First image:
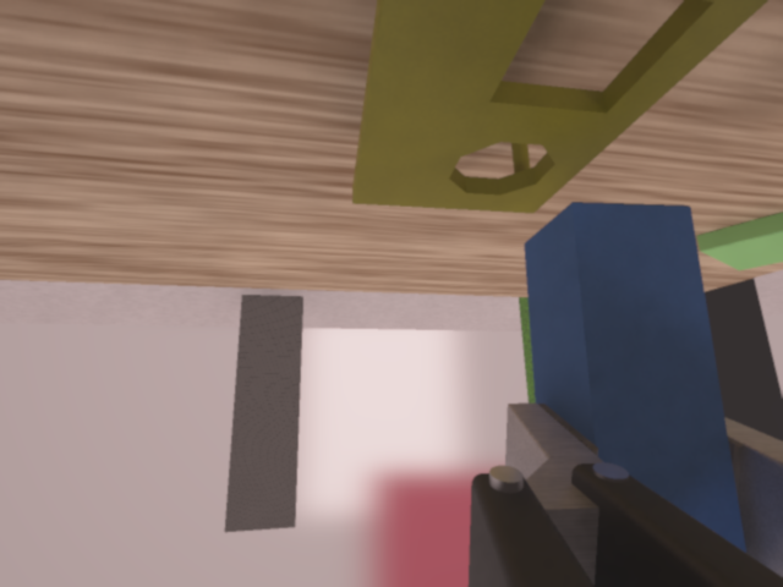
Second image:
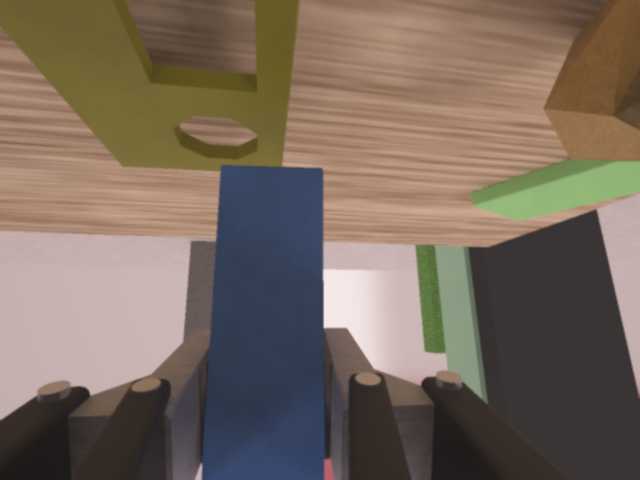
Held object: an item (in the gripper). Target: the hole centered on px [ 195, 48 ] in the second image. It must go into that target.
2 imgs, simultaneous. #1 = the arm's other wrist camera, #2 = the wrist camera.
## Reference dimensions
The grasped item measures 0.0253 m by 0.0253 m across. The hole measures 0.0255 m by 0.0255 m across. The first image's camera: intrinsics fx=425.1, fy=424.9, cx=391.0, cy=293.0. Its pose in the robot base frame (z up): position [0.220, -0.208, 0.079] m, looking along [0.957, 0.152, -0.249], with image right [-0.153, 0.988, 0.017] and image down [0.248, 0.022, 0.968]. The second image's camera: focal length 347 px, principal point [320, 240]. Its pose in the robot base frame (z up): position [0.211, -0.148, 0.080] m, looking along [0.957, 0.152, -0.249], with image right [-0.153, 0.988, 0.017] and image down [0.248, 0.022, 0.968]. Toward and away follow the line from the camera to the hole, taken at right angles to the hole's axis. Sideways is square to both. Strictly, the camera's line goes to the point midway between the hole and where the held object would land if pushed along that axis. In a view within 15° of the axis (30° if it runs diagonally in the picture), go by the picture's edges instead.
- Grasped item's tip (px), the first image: [597, 225]
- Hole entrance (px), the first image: [586, 58]
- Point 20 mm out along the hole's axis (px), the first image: [602, 161]
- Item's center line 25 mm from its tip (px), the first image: [609, 332]
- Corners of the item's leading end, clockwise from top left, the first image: [526, 241], [572, 201], [686, 205], [616, 243]
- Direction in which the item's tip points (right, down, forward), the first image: [0.00, -0.98, 0.21]
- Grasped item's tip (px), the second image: [275, 184]
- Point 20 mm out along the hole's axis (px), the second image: [187, 131]
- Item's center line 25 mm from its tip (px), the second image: [272, 271]
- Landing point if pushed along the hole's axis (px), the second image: [276, 126]
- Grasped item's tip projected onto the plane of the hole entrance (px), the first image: [587, 155]
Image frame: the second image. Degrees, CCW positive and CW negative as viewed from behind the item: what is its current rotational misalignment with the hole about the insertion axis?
4.5°
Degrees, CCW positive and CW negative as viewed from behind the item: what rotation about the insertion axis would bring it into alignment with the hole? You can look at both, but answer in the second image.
-4.5°
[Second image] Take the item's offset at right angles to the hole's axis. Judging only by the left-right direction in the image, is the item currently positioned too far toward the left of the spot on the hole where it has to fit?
No
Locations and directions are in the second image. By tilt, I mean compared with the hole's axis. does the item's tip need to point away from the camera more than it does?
yes
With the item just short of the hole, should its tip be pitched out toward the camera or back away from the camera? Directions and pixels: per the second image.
Back away from the camera
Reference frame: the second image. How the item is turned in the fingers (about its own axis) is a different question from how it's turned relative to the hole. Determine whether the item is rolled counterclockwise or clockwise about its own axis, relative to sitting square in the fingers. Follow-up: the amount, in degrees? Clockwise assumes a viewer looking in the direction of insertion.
0.0°
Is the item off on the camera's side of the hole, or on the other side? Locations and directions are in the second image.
the other side
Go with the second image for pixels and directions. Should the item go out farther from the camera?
No
